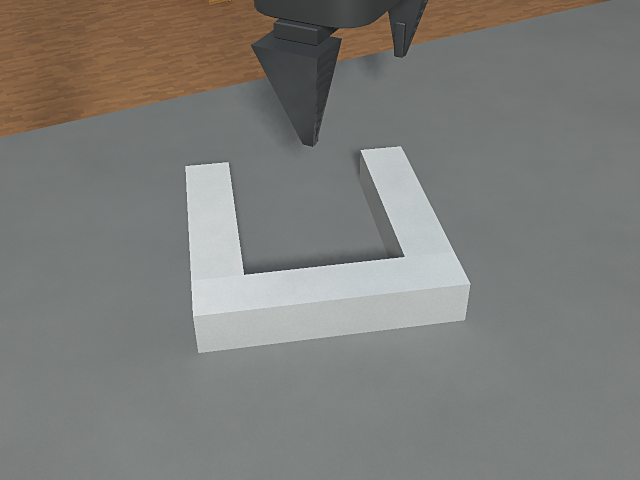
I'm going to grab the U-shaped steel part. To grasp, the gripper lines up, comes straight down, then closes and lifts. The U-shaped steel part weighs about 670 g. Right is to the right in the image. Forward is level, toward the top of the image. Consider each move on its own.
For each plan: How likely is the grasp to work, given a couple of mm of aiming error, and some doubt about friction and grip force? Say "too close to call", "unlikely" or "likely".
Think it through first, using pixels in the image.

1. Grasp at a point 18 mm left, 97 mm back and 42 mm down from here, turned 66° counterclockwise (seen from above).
Open fingertips: (248, 263) and (400, 393)
Their height above the table: 5 mm
Way in: a finger hits the U-shaped steel part at (238, 237).
Answer: unlikely

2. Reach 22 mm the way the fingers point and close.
Open fingertips: (314, 187) and (395, 100)
Their height above the table: 25 mm
Way in: clear.
Between the pads: nothing. They close 7 mm short of it.
Answer: unlikely

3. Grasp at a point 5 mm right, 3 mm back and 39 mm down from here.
Open fingertips: (325, 225) and (403, 133)
Their height above the table: 8 mm
Way in: clear.
The fingers overlap it by 10 mm from their tips.
They meet a corner or a slope.
That's too steep for friction to hold.
Answer: unlikely

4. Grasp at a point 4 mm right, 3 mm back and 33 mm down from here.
Open fingertips: (325, 215) and (403, 123)
Their height above the table: 13 mm
Way in: clear.
The fingers overlap it by 4 mm from their tips.
They meet a corner or a slope.
That's too steep for friction to hold.
Answer: unlikely

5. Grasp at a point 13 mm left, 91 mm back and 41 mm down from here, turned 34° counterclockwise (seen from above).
Open fingertips: (317, 237) and (349, 399)
Their height above the table: 6 mm
Way in: clear.
The fingers overlap it by 12 mm from their tips.
Width at the pads: 18 mm
Once gripped, the pads press on it head-on.
Weight: about 670 g
Center of mass: (316, 250), 31 mm horizontally from the middle of where it's gripped
The pads can hold that.
Answer: likely
